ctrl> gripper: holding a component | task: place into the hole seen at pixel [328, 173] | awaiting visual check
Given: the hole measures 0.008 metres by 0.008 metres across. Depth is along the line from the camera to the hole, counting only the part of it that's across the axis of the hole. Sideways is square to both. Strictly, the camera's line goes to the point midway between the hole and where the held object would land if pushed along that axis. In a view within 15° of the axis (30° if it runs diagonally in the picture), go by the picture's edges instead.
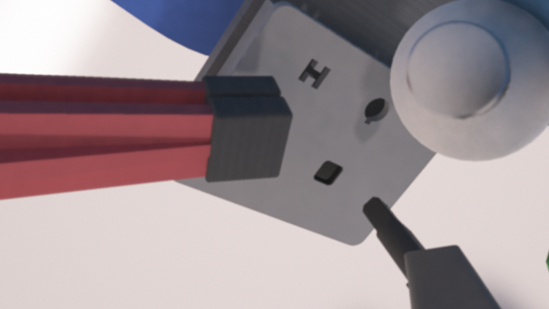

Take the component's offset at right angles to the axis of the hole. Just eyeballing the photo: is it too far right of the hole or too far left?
It's too far right.
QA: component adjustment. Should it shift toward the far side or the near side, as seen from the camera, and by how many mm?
Near side, 7.1 mm
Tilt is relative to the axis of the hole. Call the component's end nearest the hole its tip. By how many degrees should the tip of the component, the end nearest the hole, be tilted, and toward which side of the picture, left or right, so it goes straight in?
3° to the right
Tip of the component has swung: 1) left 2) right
1
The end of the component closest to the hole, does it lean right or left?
It leans left.
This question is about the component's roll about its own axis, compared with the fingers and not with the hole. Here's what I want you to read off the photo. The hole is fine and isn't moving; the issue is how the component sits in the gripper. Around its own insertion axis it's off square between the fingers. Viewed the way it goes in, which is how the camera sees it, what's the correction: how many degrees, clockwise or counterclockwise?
29 degrees clockwise
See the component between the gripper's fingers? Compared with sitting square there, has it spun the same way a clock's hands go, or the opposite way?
It has spun the opposite way to a clock's hands, by 29°.
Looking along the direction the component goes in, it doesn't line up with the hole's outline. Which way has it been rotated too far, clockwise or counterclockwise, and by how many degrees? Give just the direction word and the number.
clockwise 14
